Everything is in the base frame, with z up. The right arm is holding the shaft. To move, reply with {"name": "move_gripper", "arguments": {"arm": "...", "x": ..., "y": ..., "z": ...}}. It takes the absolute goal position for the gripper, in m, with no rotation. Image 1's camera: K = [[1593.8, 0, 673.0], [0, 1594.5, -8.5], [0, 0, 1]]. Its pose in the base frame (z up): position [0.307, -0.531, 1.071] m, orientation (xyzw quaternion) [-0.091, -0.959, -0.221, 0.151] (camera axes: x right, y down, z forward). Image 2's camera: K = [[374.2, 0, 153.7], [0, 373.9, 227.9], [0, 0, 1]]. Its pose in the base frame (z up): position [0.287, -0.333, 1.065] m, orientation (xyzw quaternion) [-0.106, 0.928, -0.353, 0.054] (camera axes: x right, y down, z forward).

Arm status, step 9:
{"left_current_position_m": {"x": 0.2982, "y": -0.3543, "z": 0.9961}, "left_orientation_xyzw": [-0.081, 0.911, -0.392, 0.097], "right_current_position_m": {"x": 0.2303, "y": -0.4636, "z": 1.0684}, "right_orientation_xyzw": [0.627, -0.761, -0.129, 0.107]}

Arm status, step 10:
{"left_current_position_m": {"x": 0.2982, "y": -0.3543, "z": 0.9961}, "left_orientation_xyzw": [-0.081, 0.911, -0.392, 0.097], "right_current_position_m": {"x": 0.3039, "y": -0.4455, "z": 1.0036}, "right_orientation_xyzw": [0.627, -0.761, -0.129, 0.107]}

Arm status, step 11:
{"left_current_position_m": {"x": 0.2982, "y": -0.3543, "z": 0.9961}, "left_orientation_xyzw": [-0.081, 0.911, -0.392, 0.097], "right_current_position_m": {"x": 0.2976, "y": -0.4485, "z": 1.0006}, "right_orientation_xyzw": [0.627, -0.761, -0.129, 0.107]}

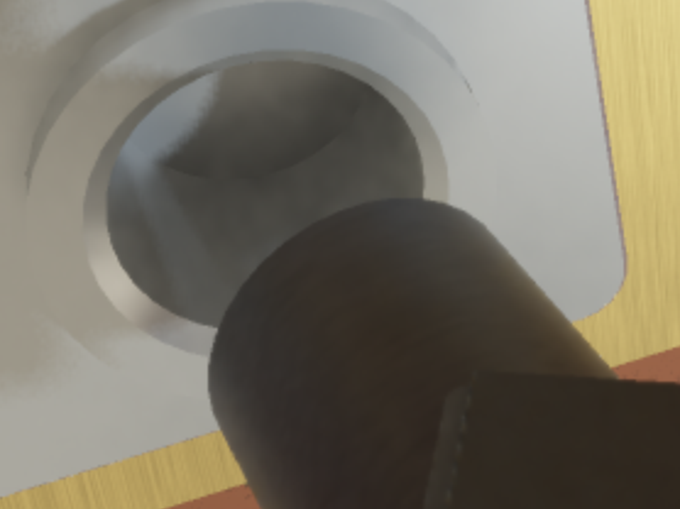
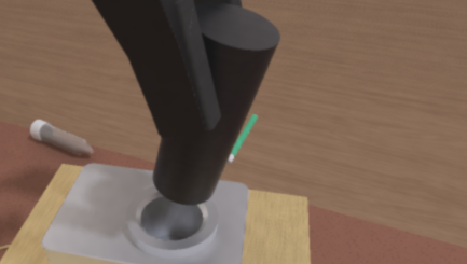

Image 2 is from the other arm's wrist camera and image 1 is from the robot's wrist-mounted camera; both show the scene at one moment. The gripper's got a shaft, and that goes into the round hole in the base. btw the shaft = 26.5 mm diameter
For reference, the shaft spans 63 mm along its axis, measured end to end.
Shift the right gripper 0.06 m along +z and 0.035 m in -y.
{"name": "move_gripper", "arguments": {"arm": "right", "x": 0.2976, "y": -0.4835, "z": 1.0606}}

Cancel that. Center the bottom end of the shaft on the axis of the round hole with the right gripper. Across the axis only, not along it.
{"name": "move_gripper", "arguments": {"arm": "right", "x": 0.3028, "y": -0.4495, "z": 1.0006}}

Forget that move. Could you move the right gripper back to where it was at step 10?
{"name": "move_gripper", "arguments": {"arm": "right", "x": 0.3039, "y": -0.4455, "z": 1.0036}}
